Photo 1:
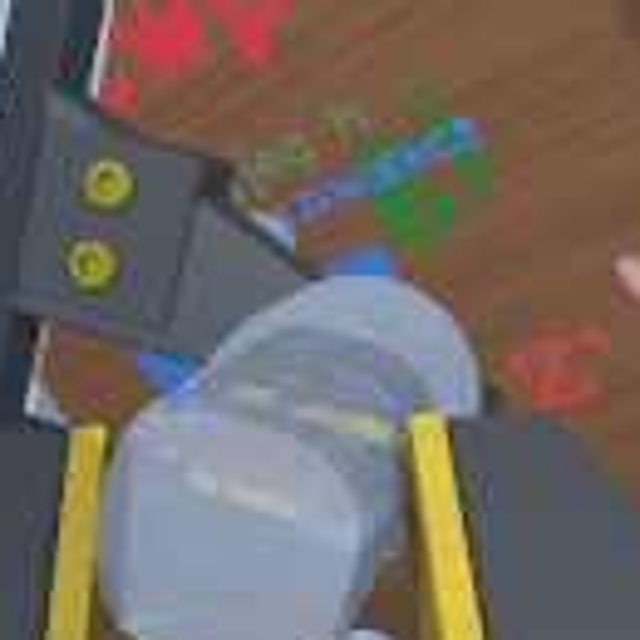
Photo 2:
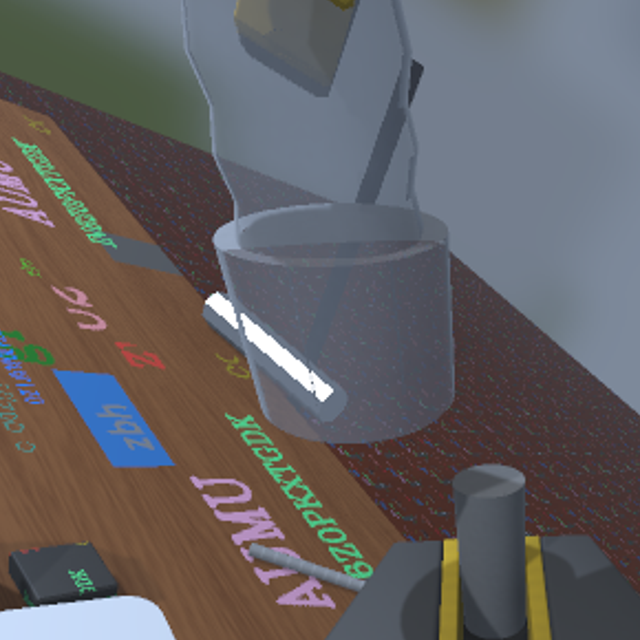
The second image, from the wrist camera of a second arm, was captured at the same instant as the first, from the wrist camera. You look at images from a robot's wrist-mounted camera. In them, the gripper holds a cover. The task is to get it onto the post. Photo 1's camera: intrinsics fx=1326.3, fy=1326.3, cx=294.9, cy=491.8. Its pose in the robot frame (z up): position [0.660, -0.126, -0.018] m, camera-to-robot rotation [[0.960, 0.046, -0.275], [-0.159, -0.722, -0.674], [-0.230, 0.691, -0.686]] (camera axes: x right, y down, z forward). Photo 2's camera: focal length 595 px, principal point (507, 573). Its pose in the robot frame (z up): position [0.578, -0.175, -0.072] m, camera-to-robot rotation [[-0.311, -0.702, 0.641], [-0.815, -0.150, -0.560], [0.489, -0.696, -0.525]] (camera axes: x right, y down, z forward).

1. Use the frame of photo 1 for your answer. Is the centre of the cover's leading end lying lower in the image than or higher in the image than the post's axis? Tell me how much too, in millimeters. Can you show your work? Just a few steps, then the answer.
Leading end at (360, 394), post at (343, 507)
Gap along the axis ≈ 11.0 mm
Pushed straight on, it lands at (364, 370)
Its miss has a component of 136.8 px up in the image
Scale that way ≈ 10.76 px/mm
Offset = 136.8 / 10.76 = 12.7 mm
Final answer: 12.7 mm higher
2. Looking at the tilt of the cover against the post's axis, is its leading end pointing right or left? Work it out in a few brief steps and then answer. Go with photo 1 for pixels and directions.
Leading end at (360, 394)
30 mm back along its center line: (272, 491)
If it were straight, that would be at (345, 492)
The difference has a component of 72.9 px left
At about 16.68 px/mm, that's 72.9 / 16.68 = 4.4 mm
Its back end leans asin(4.4 / 30) = 8° that way, so its leading end points right
Final answer: Right
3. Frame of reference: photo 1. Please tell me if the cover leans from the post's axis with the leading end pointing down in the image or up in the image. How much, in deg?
0°
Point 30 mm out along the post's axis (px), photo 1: (324, 625)
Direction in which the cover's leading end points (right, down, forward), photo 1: [0.22, -0.26, 0.94]
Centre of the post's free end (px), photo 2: (488, 480)
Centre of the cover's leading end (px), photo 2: (360, 395)
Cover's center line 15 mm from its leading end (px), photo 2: (334, 232)
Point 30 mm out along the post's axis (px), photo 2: (474, 167)
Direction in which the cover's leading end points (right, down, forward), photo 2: [-0.02, 0.72, 0.69]
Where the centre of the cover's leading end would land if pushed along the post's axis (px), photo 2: (376, 490)
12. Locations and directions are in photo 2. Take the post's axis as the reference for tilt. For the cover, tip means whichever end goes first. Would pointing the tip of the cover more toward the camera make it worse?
No
